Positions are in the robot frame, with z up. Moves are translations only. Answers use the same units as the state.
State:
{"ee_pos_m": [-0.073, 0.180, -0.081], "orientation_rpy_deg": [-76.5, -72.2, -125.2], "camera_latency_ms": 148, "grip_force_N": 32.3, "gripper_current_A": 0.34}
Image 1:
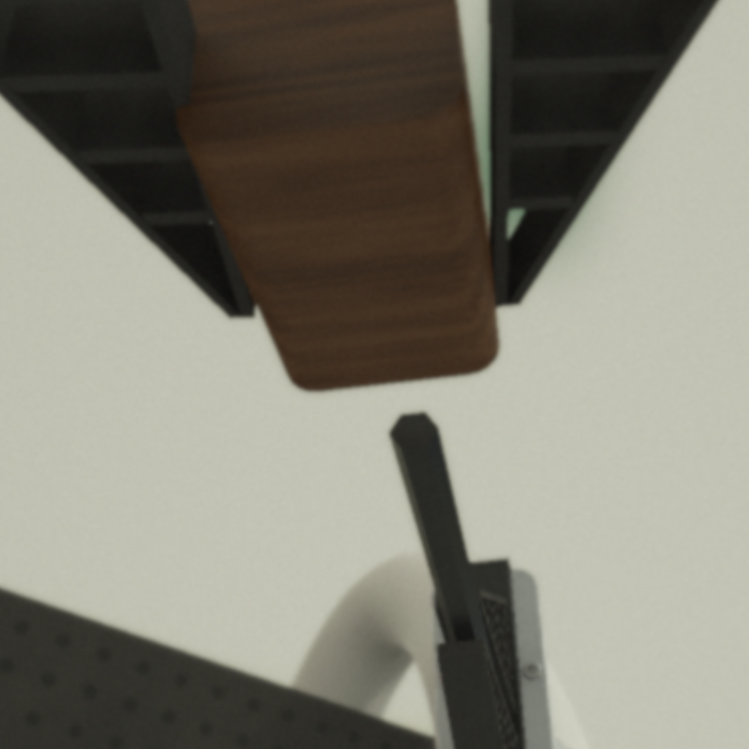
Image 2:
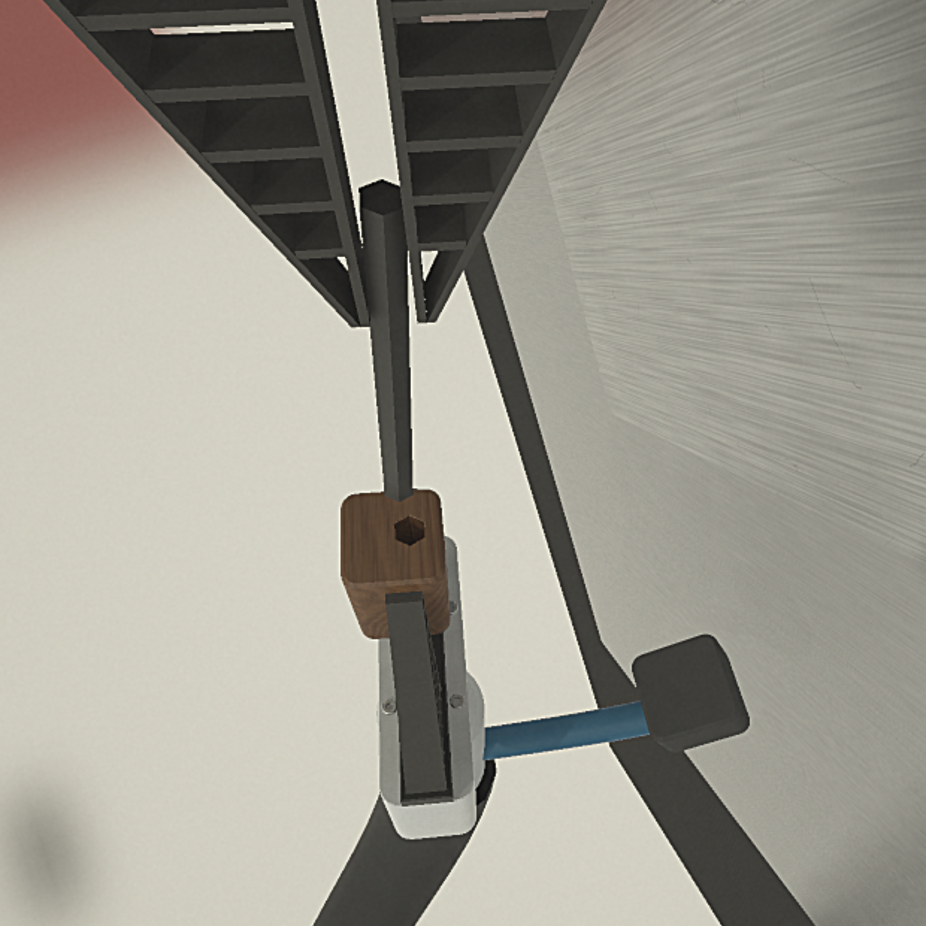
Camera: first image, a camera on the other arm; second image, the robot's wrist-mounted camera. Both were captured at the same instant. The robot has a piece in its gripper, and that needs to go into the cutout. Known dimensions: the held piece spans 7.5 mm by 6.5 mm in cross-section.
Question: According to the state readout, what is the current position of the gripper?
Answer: [-0.073, 0.180, -0.081]

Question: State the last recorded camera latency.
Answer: 148 ms

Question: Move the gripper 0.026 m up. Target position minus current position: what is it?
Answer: [0.000, 0.000, 0.026]
